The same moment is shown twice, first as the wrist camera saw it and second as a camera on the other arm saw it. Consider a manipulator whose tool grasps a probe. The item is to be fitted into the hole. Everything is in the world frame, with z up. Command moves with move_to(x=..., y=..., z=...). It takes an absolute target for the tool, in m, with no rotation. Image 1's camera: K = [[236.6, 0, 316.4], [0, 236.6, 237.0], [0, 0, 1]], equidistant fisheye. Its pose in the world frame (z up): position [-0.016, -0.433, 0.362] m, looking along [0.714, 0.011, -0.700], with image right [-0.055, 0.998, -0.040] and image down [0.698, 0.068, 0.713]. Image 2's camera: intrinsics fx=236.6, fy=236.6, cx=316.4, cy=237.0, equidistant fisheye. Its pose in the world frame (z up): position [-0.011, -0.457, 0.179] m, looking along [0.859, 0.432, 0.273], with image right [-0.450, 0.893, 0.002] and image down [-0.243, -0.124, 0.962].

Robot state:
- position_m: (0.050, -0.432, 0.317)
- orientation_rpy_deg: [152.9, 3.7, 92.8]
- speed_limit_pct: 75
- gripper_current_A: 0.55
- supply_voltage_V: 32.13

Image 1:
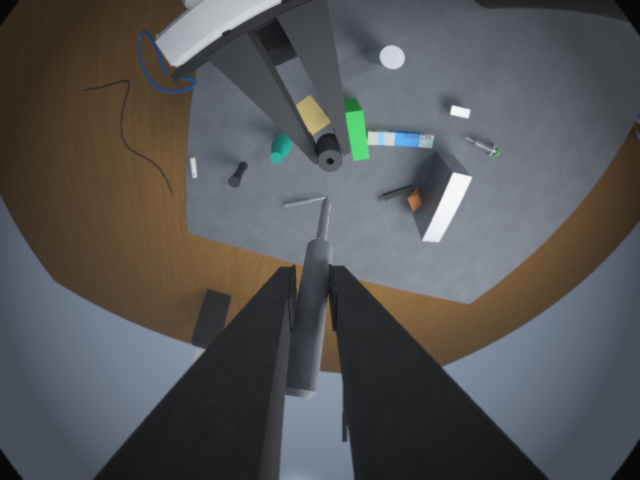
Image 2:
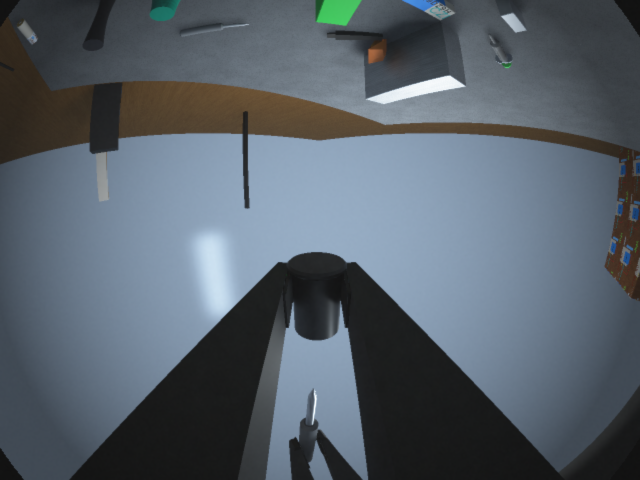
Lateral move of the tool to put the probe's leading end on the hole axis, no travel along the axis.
move_to(x=0.050, y=-0.430, z=0.317)
